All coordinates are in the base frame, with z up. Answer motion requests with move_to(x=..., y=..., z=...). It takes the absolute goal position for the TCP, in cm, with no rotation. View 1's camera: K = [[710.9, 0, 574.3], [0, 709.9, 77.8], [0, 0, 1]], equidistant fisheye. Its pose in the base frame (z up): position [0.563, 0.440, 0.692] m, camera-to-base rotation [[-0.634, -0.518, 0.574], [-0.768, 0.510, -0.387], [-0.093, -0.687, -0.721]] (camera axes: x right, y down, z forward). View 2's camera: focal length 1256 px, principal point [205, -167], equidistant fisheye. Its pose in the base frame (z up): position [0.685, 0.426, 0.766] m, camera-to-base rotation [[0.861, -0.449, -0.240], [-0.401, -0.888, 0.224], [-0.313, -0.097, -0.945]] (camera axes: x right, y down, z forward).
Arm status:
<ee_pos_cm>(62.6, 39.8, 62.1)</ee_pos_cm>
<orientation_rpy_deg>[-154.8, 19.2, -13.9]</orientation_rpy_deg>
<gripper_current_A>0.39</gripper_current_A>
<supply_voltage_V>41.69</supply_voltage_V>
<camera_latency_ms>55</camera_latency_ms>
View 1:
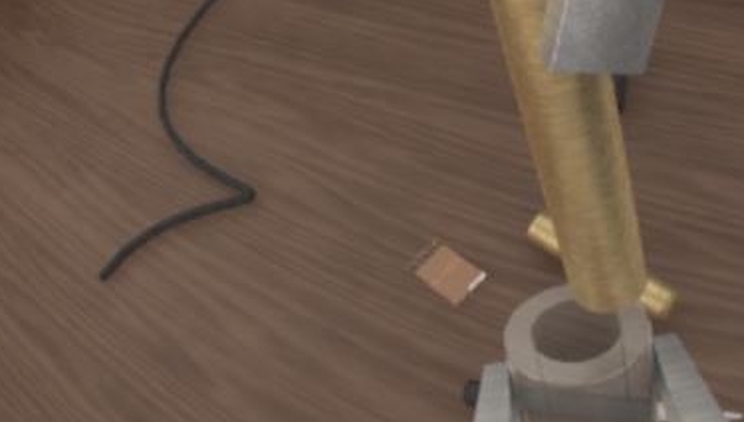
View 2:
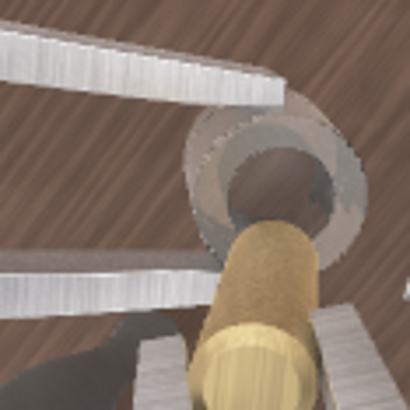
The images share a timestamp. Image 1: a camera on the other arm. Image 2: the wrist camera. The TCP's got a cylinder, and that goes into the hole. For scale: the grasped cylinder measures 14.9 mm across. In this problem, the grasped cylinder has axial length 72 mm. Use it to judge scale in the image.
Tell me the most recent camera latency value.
55 ms
